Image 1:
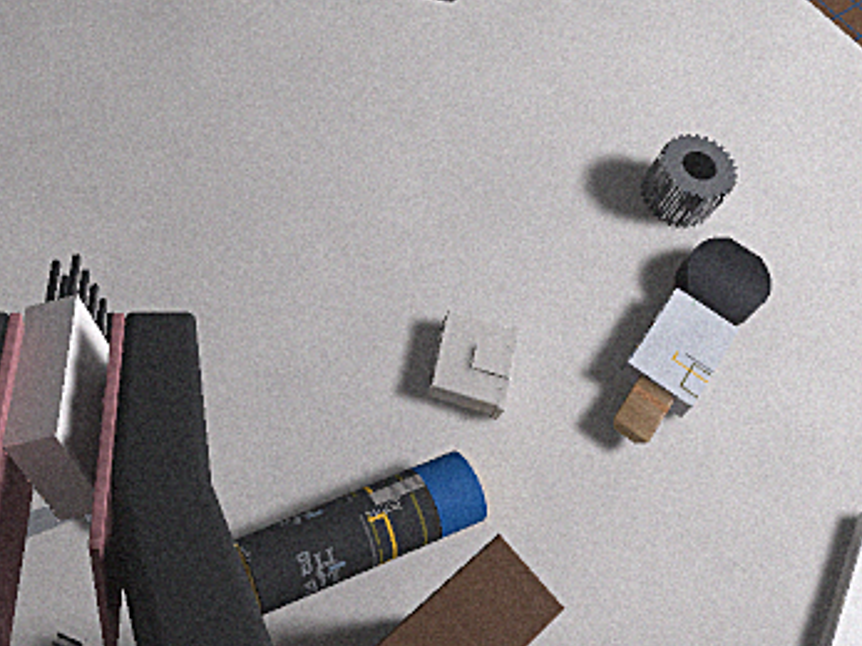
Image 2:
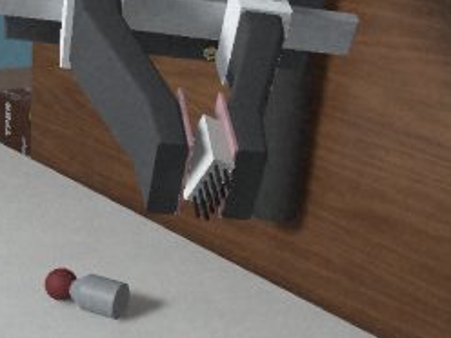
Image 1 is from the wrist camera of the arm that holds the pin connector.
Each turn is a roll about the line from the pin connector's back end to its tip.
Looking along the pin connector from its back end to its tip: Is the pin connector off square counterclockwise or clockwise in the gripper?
Counterclockwise
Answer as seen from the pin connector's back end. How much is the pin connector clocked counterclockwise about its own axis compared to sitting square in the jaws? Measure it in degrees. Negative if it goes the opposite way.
19
